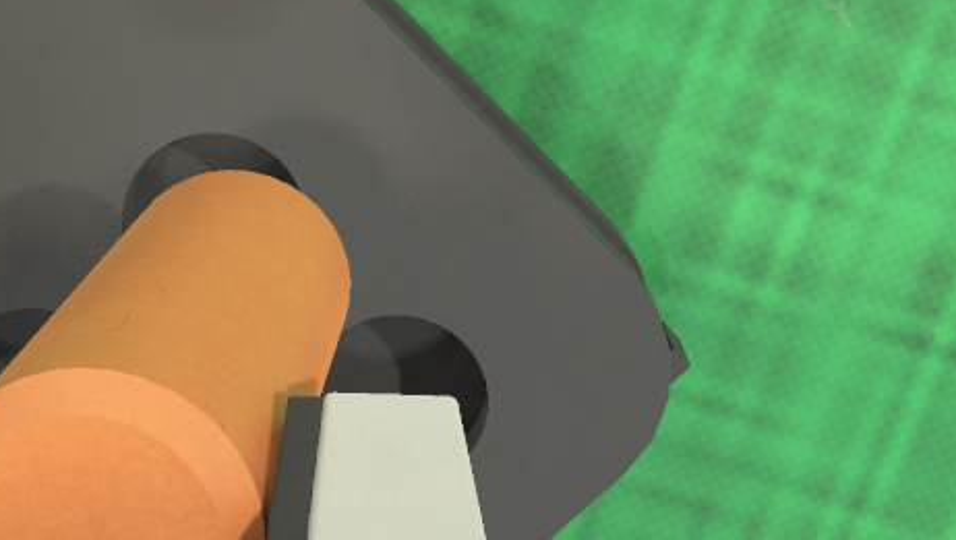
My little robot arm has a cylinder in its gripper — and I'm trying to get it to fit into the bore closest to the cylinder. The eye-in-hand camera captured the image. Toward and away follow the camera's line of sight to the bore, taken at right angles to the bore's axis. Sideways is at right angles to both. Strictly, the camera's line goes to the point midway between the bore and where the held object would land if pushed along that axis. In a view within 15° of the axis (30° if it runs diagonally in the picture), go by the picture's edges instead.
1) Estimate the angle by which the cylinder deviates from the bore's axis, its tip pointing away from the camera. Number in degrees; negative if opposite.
-1.3
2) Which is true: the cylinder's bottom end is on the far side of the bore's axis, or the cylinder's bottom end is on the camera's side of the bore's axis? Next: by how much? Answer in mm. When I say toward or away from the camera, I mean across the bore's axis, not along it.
7.7 mm to the camera's side
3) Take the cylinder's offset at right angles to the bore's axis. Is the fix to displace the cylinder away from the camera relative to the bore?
Yes
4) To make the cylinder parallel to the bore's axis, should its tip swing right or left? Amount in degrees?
2.4 degrees left
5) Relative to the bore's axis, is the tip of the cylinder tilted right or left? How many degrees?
2.4 degrees right
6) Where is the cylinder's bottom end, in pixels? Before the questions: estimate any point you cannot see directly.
(239, 275)
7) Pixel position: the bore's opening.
(214, 223)
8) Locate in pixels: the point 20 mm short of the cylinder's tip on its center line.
(193, 356)
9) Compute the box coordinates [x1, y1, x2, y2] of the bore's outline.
[122, 133, 306, 311]
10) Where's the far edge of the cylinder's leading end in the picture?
(202, 352)
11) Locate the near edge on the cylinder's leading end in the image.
(277, 196)
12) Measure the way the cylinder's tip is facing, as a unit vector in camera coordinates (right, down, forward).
[0.06, -0.17, 0.98]
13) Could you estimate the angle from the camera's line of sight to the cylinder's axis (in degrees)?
21.0
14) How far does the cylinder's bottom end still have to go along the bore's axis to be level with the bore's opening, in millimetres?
33.7 mm
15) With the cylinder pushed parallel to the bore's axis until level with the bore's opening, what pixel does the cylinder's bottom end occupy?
(279, 180)
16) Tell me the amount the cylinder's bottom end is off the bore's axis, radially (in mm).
9.0
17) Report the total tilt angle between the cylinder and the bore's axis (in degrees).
2.7
